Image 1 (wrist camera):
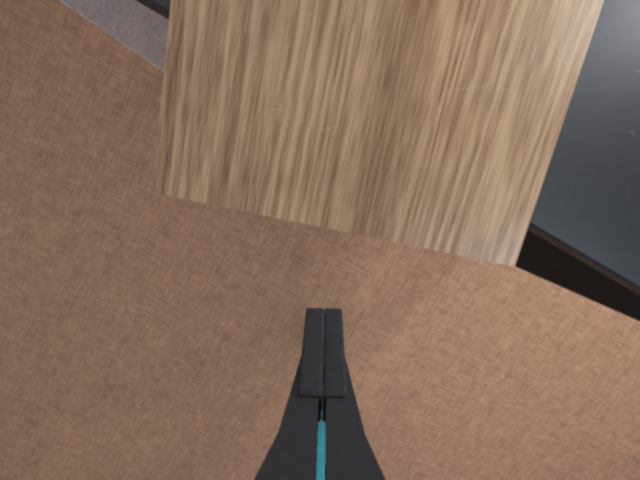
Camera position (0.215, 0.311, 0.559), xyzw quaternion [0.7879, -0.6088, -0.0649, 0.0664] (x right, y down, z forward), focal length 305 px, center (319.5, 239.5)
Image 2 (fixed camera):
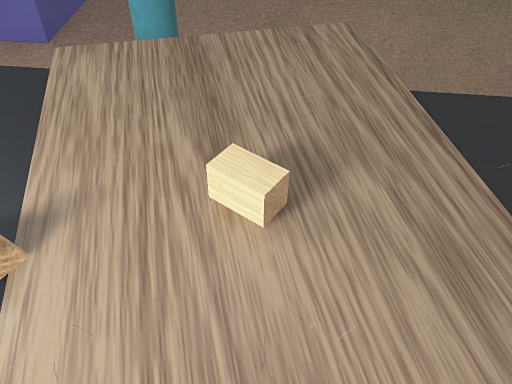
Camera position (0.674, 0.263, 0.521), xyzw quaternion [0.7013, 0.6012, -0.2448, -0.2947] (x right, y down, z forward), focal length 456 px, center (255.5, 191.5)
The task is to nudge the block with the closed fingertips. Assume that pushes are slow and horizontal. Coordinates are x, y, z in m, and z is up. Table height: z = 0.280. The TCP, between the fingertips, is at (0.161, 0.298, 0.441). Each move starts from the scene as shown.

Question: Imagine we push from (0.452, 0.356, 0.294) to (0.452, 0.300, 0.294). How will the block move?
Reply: It slides, and turns clockwise by about 30° (seen from above).

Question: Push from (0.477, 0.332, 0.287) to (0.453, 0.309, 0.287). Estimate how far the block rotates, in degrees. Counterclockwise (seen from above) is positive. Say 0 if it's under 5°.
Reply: 0

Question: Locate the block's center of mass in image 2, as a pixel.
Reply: (247, 184)

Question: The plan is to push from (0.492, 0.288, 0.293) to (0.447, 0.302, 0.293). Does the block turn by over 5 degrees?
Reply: Yes

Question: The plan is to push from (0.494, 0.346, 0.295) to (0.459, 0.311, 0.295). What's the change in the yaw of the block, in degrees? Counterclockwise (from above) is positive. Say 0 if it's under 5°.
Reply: 0

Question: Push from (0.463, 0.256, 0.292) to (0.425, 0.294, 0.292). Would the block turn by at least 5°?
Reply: Yes.
